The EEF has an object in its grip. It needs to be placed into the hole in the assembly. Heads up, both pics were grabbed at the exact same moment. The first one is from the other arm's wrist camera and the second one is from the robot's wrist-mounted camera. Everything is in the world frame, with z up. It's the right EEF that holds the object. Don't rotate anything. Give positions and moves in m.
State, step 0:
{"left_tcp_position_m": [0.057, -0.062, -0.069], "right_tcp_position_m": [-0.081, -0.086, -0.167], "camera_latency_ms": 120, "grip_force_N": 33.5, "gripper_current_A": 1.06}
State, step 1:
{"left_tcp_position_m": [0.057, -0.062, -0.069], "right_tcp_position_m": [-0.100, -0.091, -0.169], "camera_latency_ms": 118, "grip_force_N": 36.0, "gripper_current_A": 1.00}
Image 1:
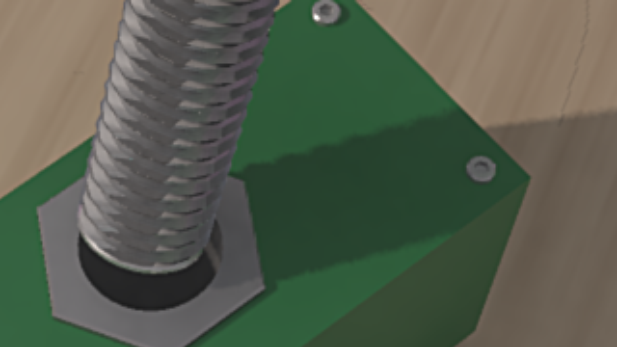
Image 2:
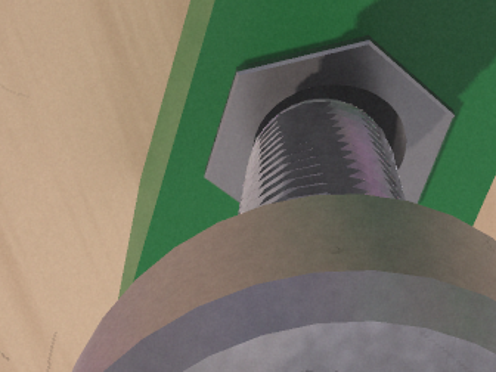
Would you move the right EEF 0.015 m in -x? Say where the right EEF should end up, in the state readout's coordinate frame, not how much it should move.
[-0.115, -0.091, -0.169]
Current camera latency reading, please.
118 ms
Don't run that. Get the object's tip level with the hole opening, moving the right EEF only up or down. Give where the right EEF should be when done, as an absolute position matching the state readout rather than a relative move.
[-0.100, -0.091, -0.173]
